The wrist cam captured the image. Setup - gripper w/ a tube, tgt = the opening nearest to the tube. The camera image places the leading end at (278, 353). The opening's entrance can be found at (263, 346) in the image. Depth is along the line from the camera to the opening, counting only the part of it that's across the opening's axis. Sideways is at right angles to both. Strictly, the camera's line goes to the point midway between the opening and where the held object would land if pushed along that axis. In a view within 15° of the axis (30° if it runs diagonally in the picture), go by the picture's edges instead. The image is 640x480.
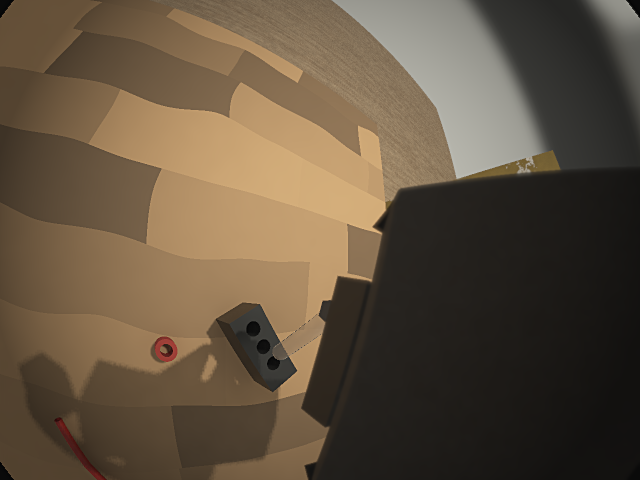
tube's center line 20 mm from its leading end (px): (298, 339)
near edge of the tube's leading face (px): (272, 351)
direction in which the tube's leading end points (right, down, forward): [-0.63, 0.66, 0.41]
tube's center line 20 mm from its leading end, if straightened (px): (299, 360)
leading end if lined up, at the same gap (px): (285, 354)
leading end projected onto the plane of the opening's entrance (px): (257, 345)
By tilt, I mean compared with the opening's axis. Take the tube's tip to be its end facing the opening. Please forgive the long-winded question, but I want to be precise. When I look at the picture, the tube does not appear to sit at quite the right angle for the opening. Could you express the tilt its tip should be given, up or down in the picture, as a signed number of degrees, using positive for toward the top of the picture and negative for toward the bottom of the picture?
+32°
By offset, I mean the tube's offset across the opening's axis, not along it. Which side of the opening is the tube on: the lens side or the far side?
the lens side
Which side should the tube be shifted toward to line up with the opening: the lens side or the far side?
the far side
